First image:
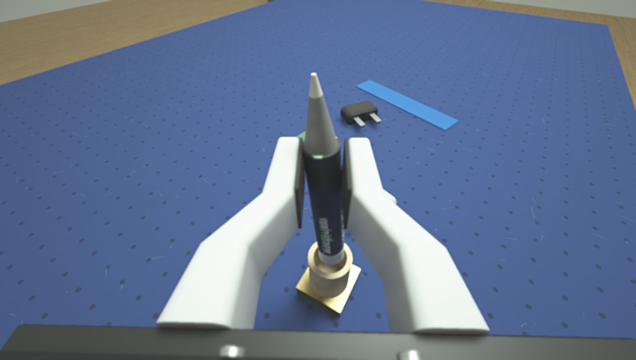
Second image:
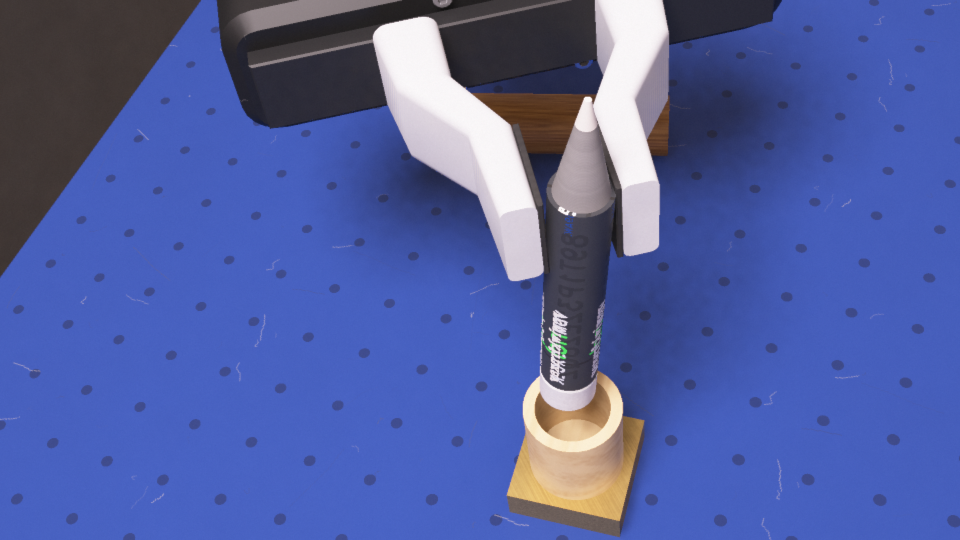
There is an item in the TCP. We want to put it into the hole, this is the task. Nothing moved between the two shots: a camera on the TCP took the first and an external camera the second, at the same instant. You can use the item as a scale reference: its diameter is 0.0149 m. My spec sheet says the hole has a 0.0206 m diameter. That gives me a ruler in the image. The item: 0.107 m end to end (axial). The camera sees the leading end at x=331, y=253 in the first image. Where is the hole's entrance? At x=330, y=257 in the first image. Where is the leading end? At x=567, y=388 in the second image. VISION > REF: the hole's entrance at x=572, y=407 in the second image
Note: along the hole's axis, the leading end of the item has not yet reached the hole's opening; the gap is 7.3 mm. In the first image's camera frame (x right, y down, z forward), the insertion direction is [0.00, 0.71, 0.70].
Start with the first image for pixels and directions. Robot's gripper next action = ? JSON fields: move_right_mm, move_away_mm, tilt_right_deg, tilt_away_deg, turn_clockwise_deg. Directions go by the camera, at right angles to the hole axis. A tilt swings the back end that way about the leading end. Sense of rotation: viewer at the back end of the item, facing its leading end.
{"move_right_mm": -0.7, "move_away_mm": 1.8, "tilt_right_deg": 5, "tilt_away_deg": 0, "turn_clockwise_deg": 0}

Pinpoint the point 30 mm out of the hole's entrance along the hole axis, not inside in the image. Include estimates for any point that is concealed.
x=331, y=228

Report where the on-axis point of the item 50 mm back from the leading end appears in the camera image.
x=326, y=197

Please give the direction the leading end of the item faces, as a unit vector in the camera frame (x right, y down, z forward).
[0.08, 0.71, 0.69]

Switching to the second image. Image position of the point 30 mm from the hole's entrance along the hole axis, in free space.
x=567, y=347

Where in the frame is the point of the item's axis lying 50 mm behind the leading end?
x=575, y=275

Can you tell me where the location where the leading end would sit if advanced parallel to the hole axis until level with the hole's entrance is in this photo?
x=568, y=402

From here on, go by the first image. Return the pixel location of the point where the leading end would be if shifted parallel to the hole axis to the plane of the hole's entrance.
x=331, y=259
